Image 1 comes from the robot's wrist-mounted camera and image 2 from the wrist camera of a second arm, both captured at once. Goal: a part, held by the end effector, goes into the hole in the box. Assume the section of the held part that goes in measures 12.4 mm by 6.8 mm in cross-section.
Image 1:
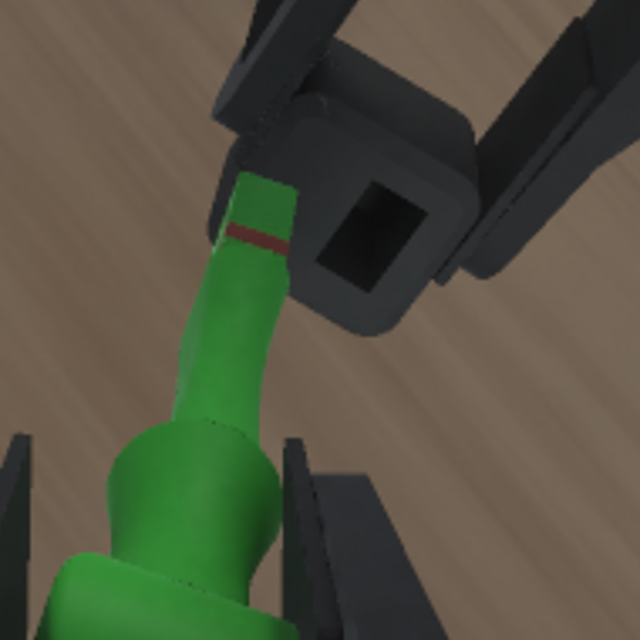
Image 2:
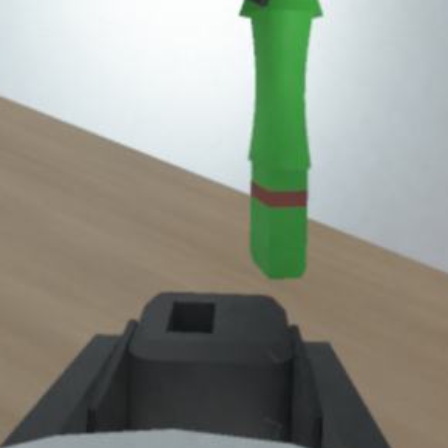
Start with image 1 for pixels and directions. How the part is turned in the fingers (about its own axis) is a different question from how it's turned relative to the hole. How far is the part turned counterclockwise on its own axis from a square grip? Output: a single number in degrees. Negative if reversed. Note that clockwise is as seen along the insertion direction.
-15.6
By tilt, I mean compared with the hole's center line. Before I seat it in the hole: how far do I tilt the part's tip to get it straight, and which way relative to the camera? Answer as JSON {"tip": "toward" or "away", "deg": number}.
{"tip": "away", "deg": 2.0}
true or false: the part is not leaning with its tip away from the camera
true
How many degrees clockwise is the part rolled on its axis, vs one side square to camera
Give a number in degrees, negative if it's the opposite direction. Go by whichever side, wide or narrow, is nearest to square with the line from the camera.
6.9
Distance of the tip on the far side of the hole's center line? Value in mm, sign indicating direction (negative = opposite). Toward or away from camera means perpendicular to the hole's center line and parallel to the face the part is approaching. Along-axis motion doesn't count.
-5.0
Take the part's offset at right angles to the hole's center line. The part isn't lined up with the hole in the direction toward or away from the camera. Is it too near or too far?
Too near
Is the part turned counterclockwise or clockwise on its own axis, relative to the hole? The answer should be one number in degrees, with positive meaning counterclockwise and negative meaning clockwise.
13.1
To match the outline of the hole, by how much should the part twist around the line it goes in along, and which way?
Clockwise, 13.1°.
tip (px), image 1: (254, 216)
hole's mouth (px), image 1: (370, 237)
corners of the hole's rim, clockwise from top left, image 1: (373, 179), (429, 212), (368, 294), (313, 261)
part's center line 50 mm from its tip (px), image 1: (184, 546)
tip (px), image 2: (276, 270)
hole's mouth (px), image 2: (192, 316)
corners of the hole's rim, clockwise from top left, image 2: (173, 301), (215, 302), (213, 333), (165, 331)
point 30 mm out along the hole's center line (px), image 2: (197, 145)
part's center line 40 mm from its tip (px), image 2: (279, 44)
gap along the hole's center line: 8.3 mm
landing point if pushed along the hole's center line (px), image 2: (275, 316)
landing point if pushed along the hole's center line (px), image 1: (262, 182)
